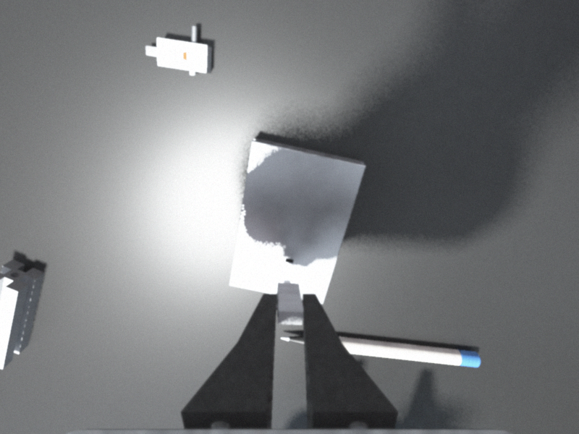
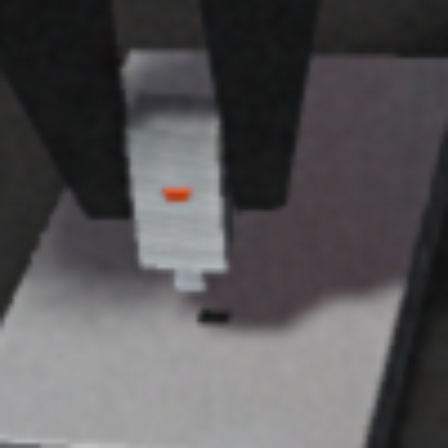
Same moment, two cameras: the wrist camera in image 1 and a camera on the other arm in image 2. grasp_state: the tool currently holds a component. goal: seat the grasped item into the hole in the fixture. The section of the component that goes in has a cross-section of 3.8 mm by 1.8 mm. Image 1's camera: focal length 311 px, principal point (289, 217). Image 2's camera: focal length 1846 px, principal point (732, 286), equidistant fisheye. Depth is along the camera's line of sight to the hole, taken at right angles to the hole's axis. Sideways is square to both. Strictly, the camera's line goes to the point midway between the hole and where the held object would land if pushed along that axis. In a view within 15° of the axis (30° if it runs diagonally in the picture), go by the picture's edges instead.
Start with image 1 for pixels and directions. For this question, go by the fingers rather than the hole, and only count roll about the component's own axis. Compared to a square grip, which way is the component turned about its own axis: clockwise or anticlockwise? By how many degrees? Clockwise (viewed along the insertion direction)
Can't tell exactly from this view: somewhere between 28.0° clockwise and 12.0° anticlockwise. A closer look or another angle would help.

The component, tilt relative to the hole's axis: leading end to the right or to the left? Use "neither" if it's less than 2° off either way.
left

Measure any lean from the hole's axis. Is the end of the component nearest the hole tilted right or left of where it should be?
left

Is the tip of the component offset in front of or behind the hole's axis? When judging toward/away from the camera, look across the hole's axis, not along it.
behind

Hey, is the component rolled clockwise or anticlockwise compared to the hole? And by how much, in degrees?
Hard to tell from this view: probably between 7.0° clockwise and 33.0° anticlockwise. A closer look or another angle would help.

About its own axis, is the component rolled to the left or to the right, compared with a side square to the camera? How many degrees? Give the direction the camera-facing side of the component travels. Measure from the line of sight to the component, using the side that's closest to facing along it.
Can't tell exactly from this view: probably between 18.0° left and 22.0° right. A closer look or another angle would help.
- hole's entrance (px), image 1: (289, 260)
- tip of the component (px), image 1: (286, 281)
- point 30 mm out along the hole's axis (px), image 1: (286, 293)
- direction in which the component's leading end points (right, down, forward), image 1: [-0.07, -0.39, 0.92]
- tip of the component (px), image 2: (191, 287)
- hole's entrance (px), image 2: (213, 317)
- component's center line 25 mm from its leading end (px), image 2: (178, 135)
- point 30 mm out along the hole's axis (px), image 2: (173, 146)
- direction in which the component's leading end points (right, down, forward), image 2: [-0.13, 0.73, 0.67]
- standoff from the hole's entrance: 11 mm
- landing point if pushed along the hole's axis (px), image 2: (206, 348)
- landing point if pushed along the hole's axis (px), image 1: (288, 269)
